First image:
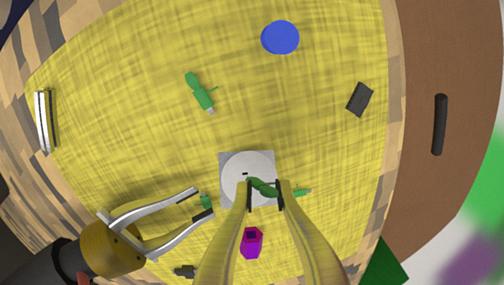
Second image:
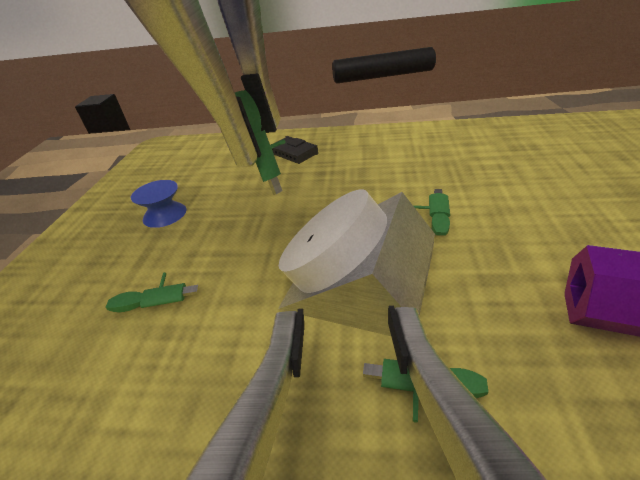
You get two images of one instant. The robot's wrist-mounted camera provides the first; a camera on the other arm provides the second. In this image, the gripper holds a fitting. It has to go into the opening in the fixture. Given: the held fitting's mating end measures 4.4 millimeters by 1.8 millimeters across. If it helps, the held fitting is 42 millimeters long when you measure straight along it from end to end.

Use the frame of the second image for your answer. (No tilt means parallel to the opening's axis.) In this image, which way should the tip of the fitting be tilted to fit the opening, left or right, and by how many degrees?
Right, 22 degrees
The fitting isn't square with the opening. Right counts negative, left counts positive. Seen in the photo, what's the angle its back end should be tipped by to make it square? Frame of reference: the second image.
22°
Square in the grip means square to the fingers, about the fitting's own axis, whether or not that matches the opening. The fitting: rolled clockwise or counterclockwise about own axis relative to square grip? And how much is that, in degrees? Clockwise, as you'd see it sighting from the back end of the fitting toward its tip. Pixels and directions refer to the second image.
Can't tell exactly from this view: somewhere between 39 degrees clockwise and 5 degrees counterclockwise. A closer look or another angle would help.
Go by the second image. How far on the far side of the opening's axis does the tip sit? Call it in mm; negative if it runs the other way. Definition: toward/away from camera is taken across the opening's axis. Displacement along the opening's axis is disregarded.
-2.2
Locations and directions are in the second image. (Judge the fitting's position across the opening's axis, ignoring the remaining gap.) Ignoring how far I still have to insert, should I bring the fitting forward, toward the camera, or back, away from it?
I should bring it back.
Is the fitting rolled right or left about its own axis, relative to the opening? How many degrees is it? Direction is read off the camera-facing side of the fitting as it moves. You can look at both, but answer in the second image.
Unclear from this view: probably between 19 degrees left and 25 degrees right. A closer look or another angle would help.
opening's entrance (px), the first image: (245, 173)
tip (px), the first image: (248, 177)
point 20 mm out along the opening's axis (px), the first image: (247, 172)
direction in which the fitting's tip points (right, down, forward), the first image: [-0.37, -0.10, 0.92]
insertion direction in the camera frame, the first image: [-0.13, 0.19, 0.97]
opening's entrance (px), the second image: (310, 238)
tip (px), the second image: (278, 193)
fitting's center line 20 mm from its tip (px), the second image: (260, 146)
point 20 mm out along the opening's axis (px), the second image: (279, 205)
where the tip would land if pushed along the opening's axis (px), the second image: (316, 234)
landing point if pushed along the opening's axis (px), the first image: (245, 177)
